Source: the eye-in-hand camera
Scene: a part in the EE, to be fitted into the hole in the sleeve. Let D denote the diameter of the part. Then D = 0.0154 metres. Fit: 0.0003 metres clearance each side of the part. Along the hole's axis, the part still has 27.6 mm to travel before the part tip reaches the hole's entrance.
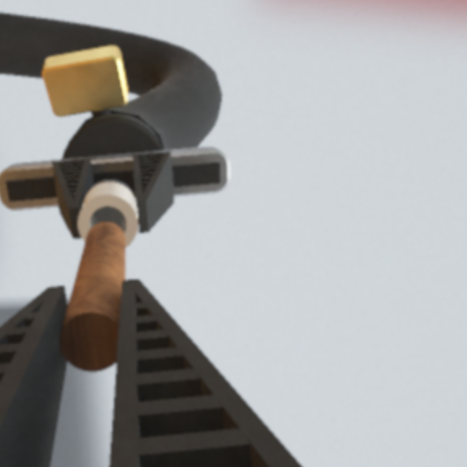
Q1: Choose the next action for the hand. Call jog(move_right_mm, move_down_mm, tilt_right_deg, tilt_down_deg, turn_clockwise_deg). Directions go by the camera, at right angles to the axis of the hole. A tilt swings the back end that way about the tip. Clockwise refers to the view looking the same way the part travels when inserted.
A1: jog(0.0, -0.2, 0, 0, 0)
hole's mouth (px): (108, 224)
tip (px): (105, 241)
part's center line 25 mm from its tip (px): (103, 260)
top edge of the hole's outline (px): (107, 206)
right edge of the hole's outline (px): (126, 224)
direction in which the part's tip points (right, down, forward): [-0.06, -0.37, 0.93]
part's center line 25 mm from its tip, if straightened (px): (103, 260)
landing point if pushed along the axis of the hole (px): (108, 225)
